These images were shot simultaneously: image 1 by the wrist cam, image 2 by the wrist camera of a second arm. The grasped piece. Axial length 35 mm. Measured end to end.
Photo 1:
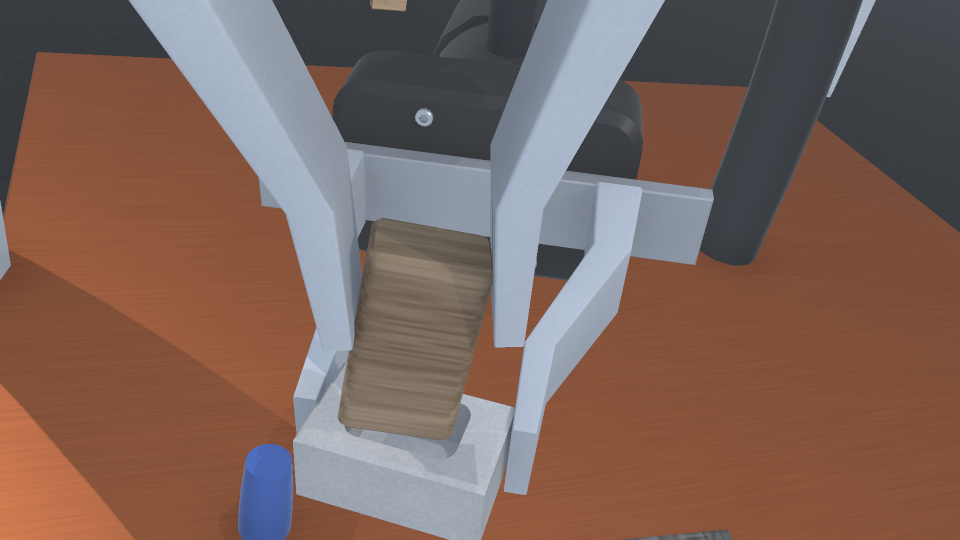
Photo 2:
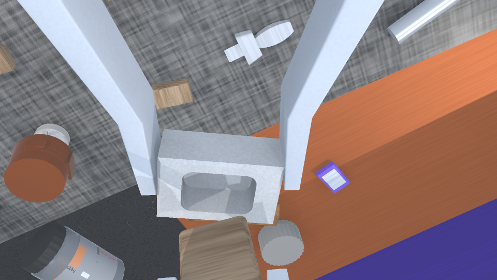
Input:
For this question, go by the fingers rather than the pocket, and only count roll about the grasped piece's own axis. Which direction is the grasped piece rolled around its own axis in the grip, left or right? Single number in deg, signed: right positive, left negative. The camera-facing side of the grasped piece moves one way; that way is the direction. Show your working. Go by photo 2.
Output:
Across its tip, its midline runs from (185, 246) to (246, 230)
Square in the fingers, that would run from (185, 245) to (246, 230)
So it's rolled about 1° left
Answer: -1

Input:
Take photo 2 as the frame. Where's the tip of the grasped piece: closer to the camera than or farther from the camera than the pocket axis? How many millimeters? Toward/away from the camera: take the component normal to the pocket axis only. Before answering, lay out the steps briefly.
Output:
Photo 2: tip at (216, 238), pocket at (218, 194)
Photo 1: tip at (395, 411), pocket at (408, 418)
Let g be the gap along the axis, d the offset away from photo 2's camera, and s the offset to the right in photo 2
s ≈ -0.2 mm
In photo 2 it looks 13.1 mm out along the axis: 0.66 g + 0.75 d = 13.1
In photo 1 it looks 1.2 mm out along the axis: 0.7 g - 0.69 d - 0.18 s = 1.2
Solving: g = 10.1 mm, d = 8.6 mm
Answer: 8.6 mm farther

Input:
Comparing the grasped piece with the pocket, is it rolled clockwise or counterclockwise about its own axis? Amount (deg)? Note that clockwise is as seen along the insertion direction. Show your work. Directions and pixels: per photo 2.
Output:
Across its tip, its midline runs from (185, 246) to (246, 230)
Matched to the pocket, that would run from (184, 238) to (246, 237)
So it's rolled about 18° counterclockwise
Answer: 18° counterclockwise

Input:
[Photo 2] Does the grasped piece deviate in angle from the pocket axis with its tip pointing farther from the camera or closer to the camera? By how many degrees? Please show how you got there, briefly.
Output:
If it were straight, the grasped piece would be seen about 47° from end-on
It's seen about 40° from end-on
Its back end leans 47 - 40 = 7° closer to the camera, so its tip points farther from the camera
Answer: 7° farther

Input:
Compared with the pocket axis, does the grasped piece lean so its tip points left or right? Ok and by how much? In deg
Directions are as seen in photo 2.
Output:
7° left
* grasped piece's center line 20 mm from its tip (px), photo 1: (416, 319)
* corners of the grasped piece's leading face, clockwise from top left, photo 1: (347, 384), (446, 398), (446, 441), (340, 426)
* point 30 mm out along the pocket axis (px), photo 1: (414, 295)
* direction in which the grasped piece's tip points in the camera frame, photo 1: [-0.22, 0.85, 0.48]
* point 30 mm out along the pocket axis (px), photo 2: (215, 274)
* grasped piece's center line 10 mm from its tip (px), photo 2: (219, 262)
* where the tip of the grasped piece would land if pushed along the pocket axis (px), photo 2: (216, 214)
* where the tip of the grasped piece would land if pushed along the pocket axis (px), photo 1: (394, 450)

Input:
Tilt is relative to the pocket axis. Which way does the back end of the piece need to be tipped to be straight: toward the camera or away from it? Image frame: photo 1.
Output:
The back end needs to be tipped toward the camera.

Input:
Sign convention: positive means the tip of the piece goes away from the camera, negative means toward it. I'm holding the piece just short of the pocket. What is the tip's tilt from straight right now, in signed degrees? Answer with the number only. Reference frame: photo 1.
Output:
-5
